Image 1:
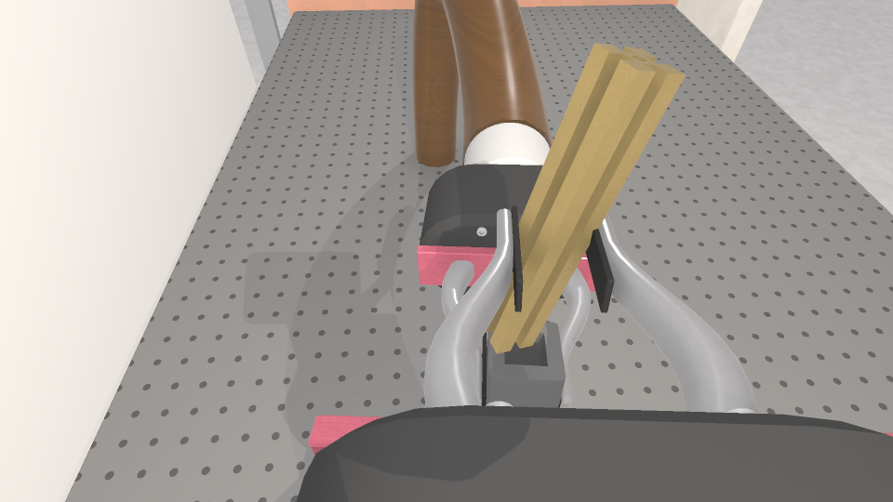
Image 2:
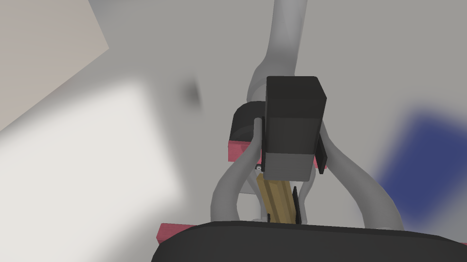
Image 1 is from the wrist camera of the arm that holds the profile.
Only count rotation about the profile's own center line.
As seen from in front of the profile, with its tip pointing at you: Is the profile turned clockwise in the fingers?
yes
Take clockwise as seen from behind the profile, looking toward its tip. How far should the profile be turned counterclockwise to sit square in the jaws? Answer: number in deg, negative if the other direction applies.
-28
